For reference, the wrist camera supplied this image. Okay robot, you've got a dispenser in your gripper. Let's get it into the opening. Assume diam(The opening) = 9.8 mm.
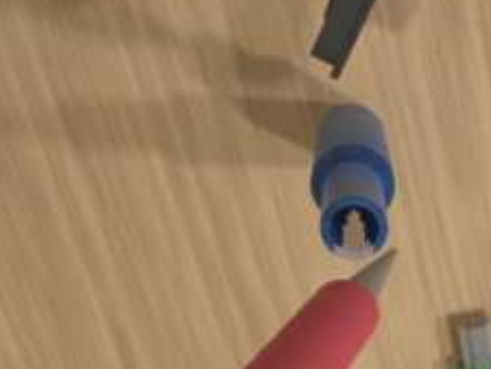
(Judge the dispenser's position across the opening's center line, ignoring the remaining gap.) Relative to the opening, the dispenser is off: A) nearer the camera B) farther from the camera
B

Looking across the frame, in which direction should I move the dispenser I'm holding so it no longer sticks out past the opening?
To the left.

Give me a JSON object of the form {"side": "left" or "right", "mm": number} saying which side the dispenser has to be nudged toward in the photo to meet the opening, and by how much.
{"side": "left", "mm": 7}

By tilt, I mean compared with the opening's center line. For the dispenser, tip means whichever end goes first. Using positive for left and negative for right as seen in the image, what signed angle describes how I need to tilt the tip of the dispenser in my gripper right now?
15.0°

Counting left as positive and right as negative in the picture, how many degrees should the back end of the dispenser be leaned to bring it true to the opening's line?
-15.0°

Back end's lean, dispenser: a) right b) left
b
